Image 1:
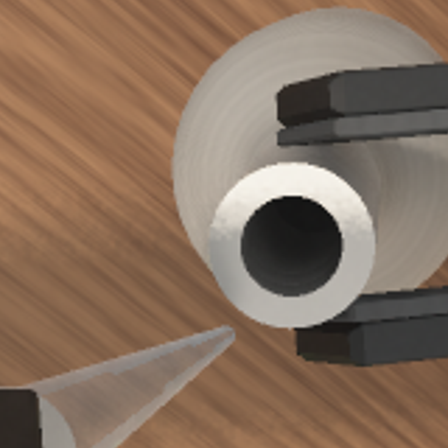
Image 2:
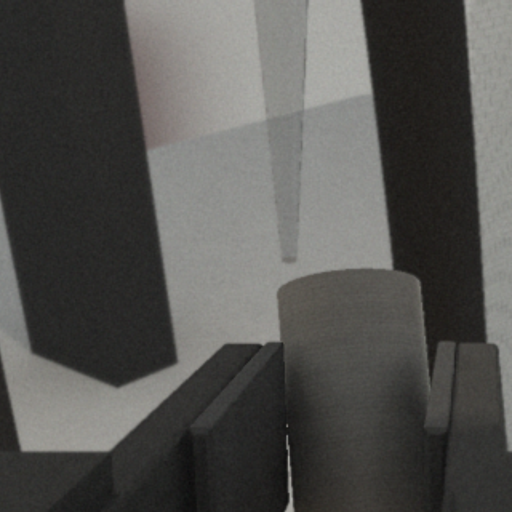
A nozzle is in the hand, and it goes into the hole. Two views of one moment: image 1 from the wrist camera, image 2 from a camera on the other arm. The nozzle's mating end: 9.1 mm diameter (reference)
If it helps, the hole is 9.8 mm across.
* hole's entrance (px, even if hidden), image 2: (348, 289)
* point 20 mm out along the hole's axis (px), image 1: (279, 274)
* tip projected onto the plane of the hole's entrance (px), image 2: (293, 309)
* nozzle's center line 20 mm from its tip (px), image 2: (284, 116)
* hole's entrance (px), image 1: (291, 246)
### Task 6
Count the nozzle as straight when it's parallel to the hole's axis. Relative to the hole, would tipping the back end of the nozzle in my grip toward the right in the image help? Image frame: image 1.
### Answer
Yes
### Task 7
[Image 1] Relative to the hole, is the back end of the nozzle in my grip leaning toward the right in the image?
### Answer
No
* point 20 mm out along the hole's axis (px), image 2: (334, 120)
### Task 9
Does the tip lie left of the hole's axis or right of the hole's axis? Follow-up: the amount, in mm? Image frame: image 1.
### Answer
5.6 mm left
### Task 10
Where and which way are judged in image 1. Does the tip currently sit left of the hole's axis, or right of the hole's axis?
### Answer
left
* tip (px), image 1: (226, 335)
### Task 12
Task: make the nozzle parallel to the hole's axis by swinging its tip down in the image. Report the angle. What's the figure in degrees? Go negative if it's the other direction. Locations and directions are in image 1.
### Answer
0
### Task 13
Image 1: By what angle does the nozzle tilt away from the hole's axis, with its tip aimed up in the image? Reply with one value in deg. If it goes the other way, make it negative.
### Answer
0
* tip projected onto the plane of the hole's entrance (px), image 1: (231, 325)
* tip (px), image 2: (289, 260)
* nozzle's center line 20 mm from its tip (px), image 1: (160, 372)
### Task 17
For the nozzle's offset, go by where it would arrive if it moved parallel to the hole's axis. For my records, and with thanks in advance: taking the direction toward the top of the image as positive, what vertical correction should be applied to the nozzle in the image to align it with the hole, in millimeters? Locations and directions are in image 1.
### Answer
+7.8 mm
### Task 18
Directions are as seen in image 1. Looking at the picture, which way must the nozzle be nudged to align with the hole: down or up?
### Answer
Up
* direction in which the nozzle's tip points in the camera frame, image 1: [0.36, -0.21, 0.91]
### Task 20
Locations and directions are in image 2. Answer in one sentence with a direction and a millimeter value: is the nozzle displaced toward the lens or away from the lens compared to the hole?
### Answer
It is displaced 7.2 mm away from the lens.
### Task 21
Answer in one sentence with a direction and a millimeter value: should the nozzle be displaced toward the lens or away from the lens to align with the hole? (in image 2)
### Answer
It should be displaced 7.2 mm toward the lens.
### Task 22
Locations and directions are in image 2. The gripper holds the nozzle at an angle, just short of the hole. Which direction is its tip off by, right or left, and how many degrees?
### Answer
Left, 2 degrees
